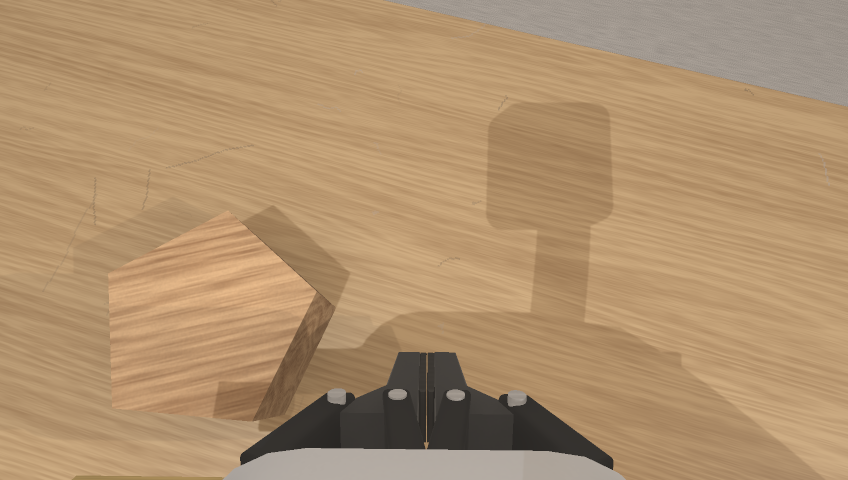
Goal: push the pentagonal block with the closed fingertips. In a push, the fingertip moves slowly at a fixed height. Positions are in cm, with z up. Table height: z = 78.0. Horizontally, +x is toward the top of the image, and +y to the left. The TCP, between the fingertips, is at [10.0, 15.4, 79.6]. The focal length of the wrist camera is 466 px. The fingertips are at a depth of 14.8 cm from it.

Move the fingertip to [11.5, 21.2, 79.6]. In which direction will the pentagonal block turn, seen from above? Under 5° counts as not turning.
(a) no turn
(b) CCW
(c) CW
a
